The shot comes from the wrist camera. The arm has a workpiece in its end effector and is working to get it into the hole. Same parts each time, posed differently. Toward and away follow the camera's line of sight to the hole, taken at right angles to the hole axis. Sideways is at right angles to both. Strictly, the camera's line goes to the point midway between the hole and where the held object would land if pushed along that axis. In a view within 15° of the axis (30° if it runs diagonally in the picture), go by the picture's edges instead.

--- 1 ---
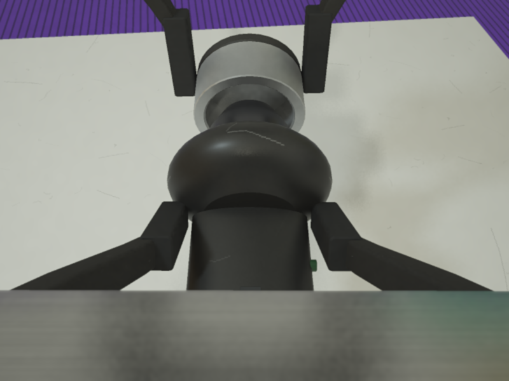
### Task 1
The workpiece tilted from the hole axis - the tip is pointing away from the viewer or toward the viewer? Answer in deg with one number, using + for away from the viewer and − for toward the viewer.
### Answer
0.0
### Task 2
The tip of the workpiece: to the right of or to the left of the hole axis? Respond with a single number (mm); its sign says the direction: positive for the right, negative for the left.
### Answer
0.0
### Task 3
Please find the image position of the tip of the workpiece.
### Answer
(249, 120)
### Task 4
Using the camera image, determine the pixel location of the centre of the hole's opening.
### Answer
(249, 118)
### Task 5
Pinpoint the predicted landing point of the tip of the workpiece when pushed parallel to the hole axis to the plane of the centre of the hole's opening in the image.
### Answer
(249, 118)
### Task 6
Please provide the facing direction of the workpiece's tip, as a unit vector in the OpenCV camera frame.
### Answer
[0.00, -0.83, 0.55]
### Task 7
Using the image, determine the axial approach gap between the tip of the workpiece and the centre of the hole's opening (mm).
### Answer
0.8 mm

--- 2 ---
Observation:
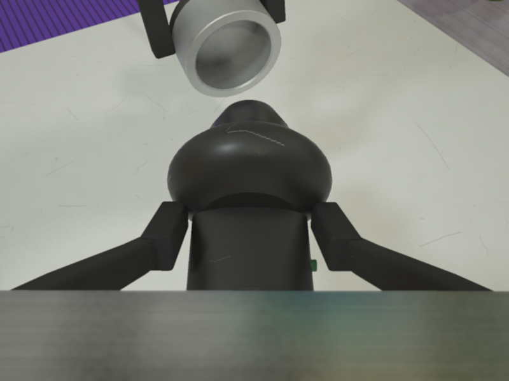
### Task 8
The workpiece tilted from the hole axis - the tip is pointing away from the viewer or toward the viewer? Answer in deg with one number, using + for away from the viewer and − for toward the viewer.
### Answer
+9.9
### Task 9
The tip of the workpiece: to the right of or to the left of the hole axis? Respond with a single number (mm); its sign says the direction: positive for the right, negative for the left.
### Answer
-7.6
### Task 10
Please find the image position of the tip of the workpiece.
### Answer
(249, 120)
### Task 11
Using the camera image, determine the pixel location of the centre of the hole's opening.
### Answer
(235, 58)
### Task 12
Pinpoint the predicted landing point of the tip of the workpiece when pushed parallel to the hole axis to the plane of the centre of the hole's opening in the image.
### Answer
(220, 68)
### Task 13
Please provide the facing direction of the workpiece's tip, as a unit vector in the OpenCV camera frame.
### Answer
[0.00, -0.83, 0.55]
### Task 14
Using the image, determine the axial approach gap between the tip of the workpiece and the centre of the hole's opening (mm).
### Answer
32.0 mm

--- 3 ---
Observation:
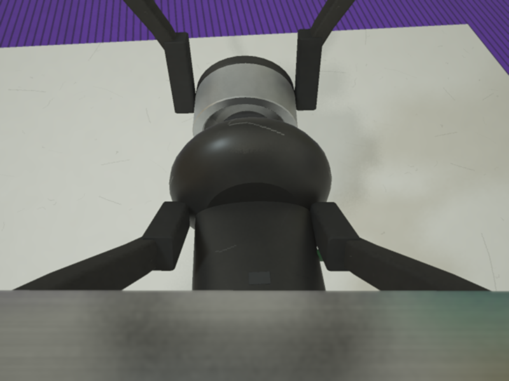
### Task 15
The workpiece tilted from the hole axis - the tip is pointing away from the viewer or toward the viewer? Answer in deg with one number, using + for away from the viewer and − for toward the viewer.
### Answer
+10.5
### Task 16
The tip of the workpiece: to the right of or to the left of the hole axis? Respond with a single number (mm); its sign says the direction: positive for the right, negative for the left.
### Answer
+0.5
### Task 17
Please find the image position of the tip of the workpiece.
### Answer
(246, 133)
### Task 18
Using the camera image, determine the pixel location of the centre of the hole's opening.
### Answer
(245, 135)
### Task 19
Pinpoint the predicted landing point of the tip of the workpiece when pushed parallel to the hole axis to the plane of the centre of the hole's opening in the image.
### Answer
(246, 129)
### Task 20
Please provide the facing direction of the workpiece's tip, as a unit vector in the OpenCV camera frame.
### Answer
[-0.05, -0.72, 0.69]
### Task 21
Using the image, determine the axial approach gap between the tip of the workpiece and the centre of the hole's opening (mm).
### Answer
2.3 mm

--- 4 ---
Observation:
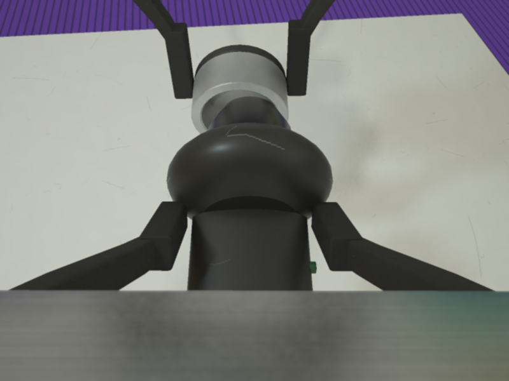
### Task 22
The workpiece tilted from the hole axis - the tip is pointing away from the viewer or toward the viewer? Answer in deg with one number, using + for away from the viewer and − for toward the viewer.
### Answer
-2.2
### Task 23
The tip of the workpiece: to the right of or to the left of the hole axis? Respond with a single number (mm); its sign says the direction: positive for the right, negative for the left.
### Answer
+4.0
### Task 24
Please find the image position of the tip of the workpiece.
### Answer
(249, 116)
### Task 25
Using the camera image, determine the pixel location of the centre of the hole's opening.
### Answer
(239, 118)
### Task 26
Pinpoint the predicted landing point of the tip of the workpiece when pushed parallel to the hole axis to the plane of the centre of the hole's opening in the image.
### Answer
(249, 84)
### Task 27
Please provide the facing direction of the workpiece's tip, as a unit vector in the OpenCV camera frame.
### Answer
[0.00, -0.87, 0.50]
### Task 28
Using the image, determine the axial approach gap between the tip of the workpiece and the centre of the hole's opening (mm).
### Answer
17.4 mm

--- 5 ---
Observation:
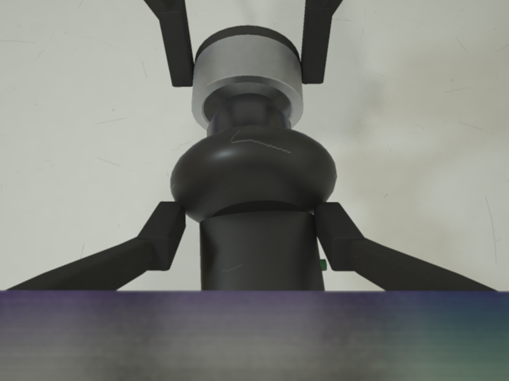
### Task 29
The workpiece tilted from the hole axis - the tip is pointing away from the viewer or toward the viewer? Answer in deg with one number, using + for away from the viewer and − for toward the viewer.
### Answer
+0.1
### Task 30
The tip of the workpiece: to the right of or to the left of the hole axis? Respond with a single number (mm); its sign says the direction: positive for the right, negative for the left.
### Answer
0.0
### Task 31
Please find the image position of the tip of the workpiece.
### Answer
(247, 111)
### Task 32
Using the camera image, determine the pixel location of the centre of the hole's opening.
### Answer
(247, 112)
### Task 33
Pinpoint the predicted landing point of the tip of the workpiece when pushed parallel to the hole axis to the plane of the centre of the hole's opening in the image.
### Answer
(247, 105)
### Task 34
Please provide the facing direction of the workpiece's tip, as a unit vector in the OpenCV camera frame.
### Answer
[-0.07, -0.90, 0.43]
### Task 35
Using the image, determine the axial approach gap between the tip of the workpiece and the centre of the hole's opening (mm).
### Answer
3.2 mm

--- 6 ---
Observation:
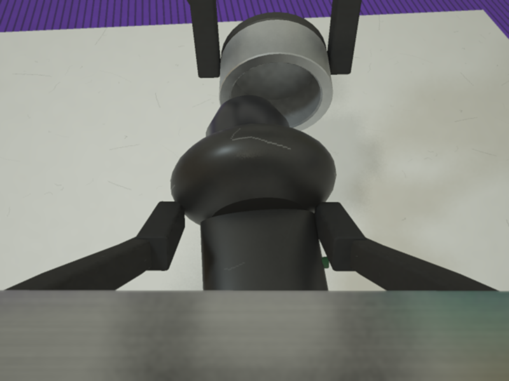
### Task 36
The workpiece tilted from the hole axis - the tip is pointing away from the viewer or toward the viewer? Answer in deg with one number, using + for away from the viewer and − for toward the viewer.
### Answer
-5.6
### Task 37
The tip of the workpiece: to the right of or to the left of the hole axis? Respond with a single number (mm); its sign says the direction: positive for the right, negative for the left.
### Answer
-11.8
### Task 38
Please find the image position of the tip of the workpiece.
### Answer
(245, 114)
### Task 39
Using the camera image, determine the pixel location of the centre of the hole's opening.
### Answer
(275, 99)
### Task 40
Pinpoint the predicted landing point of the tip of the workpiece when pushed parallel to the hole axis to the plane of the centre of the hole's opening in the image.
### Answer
(245, 104)
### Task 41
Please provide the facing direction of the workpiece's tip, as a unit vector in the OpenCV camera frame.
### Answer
[-0.10, -0.88, 0.47]
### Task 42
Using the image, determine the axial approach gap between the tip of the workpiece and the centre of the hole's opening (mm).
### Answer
5.4 mm
